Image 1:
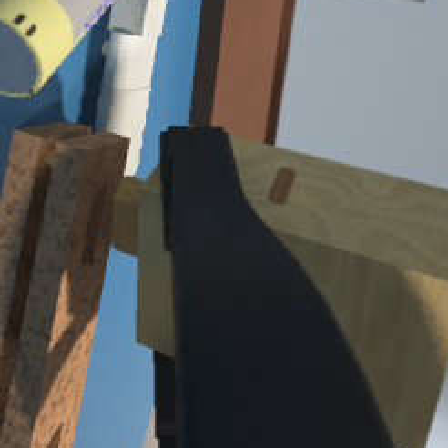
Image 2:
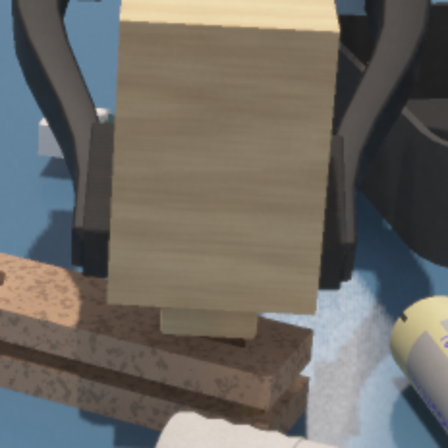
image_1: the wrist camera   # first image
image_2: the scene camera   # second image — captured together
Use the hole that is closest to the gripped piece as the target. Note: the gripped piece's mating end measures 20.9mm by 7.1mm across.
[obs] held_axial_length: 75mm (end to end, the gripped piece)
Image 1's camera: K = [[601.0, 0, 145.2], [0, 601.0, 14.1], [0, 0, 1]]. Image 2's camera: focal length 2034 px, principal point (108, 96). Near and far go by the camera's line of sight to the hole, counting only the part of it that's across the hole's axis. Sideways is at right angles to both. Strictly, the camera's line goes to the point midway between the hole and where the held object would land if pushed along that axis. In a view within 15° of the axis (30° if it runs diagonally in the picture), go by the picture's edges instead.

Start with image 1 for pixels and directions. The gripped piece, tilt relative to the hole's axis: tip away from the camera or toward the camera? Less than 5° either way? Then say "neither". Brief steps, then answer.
If it were straight, the gripped piece would be seen about 70° from end-on
It's seen about 70° from end-on
Its back end leans 70 - 70 = 0°
Answer: neither
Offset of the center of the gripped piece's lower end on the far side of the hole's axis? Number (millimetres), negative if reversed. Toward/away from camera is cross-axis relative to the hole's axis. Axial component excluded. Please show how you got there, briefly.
Image 1: tip at (118, 215), hole at (93, 227)
Image 2: tip at (207, 329), hole at (206, 330)
Let g be the gap along the axis, d the offset away from image 1's camera, and s the offset downward in image 1
s ≈ -4.5 mm
In image 1 it looks 5.0 mm out along the axis: 0.93 g + 0.37 d + 0.01 s = 5.0
In image 2 it looks 0.2 mm out along the axis: 0.89 g - 0.34 d + 0.3 s = 0.2
Solving: g = 3.5 mm, d = 4.7 mm
Answer: 4.7
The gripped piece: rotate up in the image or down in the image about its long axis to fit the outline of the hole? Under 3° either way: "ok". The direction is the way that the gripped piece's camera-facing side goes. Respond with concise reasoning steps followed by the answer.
Across its tip, its midline runs from (117, 246) to (118, 183)
Matched to the hole, that would run from (111, 253) to (125, 177)
So it's rolled about 23° down in the image
Answer: up
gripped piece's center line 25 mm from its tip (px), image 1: (213, 246)
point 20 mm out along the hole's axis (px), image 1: (169, 253)
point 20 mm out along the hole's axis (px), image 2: (211, 248)
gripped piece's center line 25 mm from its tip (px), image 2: (214, 224)
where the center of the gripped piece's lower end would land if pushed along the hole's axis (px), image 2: (206, 343)
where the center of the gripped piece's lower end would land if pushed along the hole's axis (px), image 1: (105, 211)
